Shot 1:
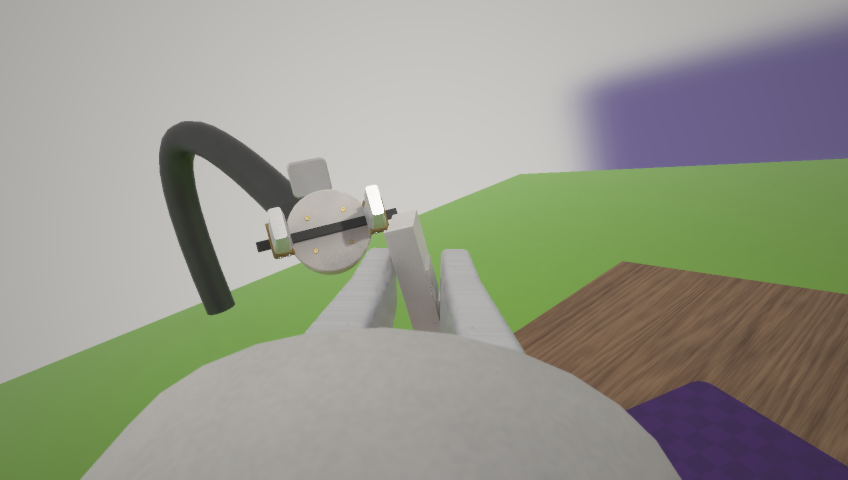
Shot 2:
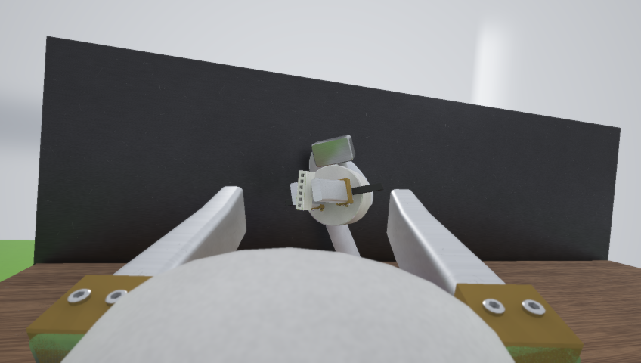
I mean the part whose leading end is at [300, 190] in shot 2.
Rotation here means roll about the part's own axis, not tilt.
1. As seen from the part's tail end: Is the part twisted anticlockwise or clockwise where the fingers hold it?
Anticlockwise
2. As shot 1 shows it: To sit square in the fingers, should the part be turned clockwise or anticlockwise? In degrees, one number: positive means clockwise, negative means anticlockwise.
15
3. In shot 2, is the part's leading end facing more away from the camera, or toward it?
Toward
